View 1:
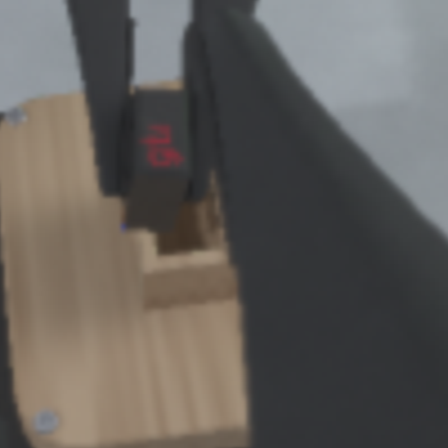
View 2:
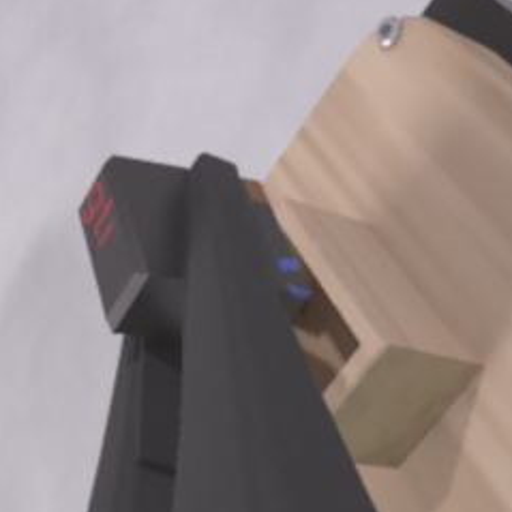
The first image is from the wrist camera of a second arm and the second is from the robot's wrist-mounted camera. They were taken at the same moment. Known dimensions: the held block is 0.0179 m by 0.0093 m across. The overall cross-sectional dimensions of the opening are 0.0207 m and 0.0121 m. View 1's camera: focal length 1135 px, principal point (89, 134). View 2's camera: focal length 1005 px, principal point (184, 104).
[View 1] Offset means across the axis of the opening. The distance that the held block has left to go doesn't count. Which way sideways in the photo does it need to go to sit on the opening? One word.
right

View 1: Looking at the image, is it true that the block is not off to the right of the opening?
Yes

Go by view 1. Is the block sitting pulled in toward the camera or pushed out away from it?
Pulled in toward the camera, 1.8 mm.

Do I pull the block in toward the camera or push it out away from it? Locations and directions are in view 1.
Push it out away from the camera, 1.8 mm.

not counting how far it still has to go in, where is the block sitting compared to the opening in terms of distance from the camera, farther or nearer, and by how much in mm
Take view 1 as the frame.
nearer, 1.8 mm

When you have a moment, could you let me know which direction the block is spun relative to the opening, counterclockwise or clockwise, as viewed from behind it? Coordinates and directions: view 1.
Clockwise

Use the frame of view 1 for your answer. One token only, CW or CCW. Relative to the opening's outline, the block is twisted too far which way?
CW

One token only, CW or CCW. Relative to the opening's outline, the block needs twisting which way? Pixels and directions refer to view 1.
CCW

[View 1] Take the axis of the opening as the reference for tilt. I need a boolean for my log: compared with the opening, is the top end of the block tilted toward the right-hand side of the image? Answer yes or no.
yes
